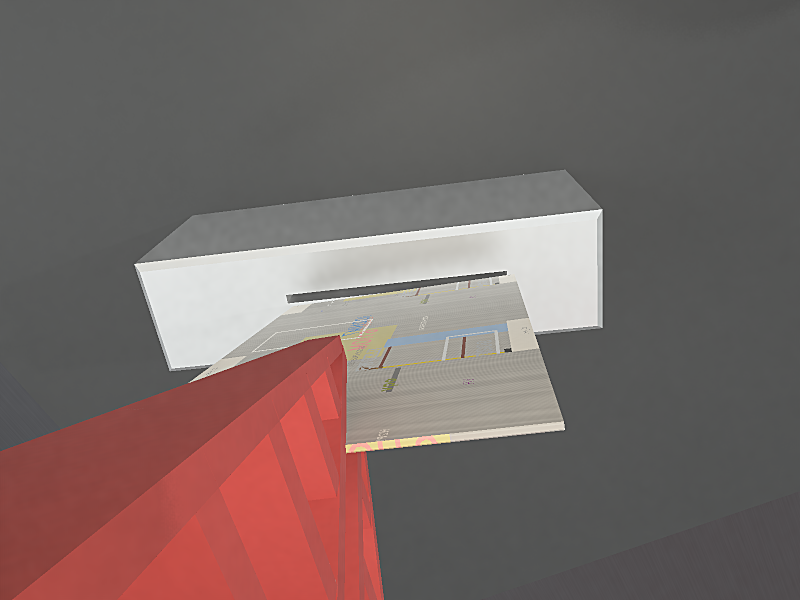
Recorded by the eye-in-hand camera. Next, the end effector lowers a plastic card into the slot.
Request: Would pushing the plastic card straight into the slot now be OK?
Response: Not yet. Swing the plastic card's tail end 6° right and 12° farther from the camera, pivoting on its tip. Roll it 3° clockwise, as seen from its tail end. Shift the plastic card 1 mm left and 1 mm farther from the camera. Then slide it straight in.

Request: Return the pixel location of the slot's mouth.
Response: (395, 287)

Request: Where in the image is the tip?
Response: (400, 292)

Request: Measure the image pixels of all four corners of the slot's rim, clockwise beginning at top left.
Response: (286, 295), (506, 270), (507, 279), (288, 303)

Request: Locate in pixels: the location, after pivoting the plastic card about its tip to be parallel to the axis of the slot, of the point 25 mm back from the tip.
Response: (396, 342)

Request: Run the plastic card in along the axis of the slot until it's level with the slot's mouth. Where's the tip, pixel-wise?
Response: (401, 282)
